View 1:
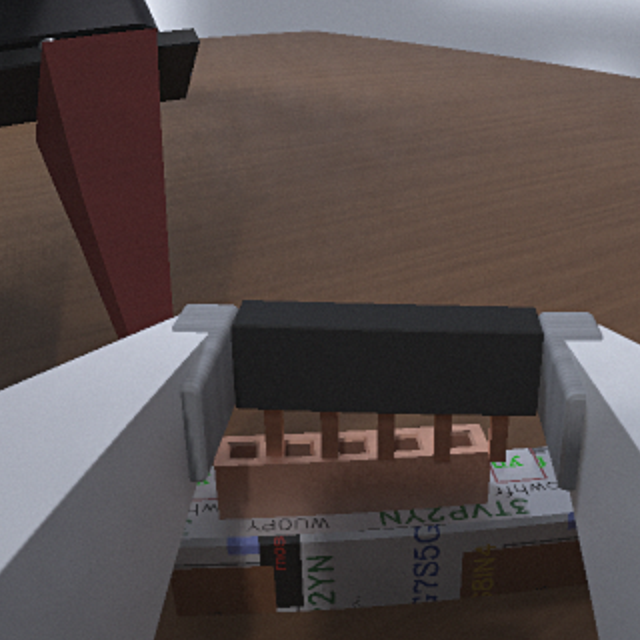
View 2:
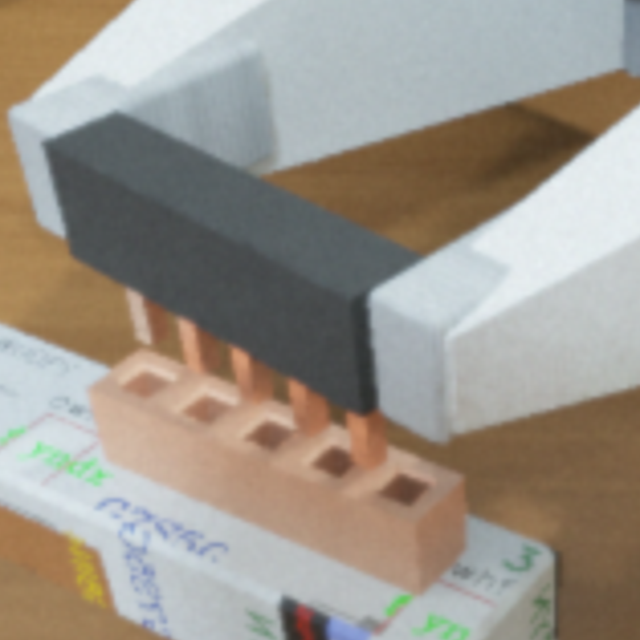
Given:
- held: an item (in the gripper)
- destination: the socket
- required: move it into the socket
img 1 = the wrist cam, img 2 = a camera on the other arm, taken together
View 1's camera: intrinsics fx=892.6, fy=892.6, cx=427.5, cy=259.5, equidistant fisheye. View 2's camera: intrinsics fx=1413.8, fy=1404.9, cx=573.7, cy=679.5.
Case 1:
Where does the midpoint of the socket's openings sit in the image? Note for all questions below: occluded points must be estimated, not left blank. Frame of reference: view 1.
(351, 445)
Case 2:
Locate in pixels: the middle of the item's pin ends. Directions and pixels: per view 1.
(385, 456)
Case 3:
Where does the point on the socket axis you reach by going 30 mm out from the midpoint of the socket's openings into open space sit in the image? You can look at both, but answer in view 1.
(351, 252)
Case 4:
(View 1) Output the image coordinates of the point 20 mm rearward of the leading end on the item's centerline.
(387, 329)
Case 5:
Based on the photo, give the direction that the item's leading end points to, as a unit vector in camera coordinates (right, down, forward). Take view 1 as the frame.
[-0.03, 0.94, 0.33]
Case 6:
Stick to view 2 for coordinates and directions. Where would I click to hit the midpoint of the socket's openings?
(269, 430)
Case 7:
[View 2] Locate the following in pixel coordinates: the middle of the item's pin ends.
(257, 396)
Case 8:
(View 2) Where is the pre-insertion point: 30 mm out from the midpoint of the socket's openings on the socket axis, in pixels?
(222, 139)
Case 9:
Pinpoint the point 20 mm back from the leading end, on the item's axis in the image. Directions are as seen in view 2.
(226, 214)
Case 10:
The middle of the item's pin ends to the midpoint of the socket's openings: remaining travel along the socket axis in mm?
0 mm
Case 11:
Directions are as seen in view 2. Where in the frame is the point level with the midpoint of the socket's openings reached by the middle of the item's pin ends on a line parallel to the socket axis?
(257, 397)
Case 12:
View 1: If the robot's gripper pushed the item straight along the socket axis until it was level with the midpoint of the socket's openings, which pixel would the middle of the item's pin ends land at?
(385, 456)
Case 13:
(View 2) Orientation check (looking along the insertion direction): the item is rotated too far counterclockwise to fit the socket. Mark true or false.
False
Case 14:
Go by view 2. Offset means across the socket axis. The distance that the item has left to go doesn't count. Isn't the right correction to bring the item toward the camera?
Yes
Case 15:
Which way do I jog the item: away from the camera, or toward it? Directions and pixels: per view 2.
toward
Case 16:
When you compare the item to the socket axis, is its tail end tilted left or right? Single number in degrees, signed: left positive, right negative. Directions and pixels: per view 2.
0
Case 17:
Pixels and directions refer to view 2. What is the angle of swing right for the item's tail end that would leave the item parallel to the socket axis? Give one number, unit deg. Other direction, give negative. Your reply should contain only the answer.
0
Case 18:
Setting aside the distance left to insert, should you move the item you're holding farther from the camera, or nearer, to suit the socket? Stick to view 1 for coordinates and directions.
Farther
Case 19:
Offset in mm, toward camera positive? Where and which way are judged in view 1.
3 mm
